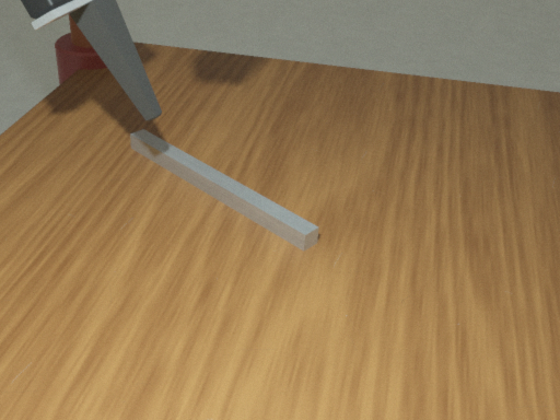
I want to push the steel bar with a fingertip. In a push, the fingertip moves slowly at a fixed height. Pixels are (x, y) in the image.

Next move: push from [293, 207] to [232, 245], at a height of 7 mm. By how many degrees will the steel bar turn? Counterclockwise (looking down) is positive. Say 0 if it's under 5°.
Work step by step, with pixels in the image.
In the image, it goes mostly left.
The center of mass is at [215, 183].
The push's line passes below the center of mass.
Pushing left, below the center of mass, turns it clockwise.
Answer: -29
